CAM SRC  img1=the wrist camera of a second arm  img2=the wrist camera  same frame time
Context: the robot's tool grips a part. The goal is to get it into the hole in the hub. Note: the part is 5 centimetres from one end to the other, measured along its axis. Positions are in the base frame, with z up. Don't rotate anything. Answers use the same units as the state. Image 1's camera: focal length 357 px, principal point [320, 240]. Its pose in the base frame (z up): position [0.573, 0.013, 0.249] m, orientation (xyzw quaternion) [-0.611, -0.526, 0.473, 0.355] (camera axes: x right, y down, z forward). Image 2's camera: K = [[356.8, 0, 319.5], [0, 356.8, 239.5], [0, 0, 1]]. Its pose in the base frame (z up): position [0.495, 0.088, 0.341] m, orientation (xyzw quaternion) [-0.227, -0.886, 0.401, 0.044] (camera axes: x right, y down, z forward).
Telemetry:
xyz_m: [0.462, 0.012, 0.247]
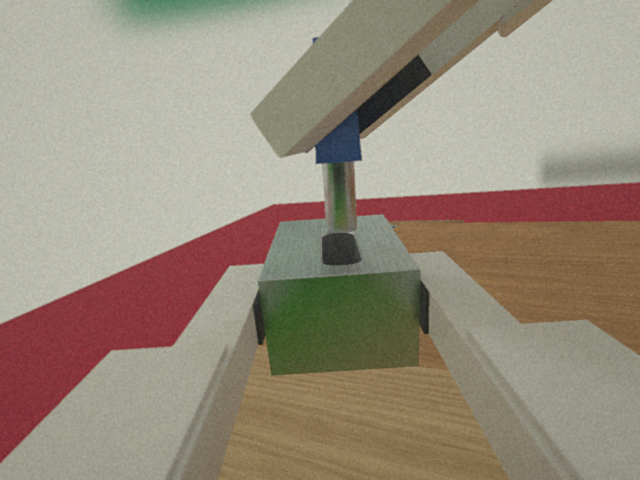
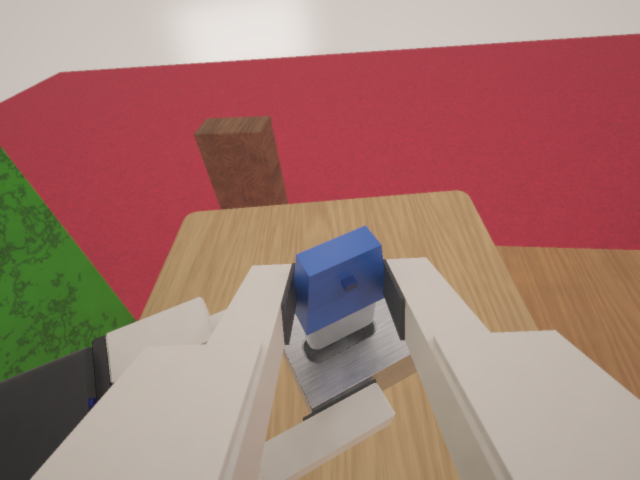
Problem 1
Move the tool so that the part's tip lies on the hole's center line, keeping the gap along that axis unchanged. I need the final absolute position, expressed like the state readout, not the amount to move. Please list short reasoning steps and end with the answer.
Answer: Now at [0.462, 0.012, 0.247]
Move by [0.000, -0.001, 0.000]
x: 0.462 + 0.000 = 0.462
y: 0.012 - 0.001 = 0.011
z: 0.247 + 0.000 = 0.247
Answer: [0.462, 0.011, 0.247]
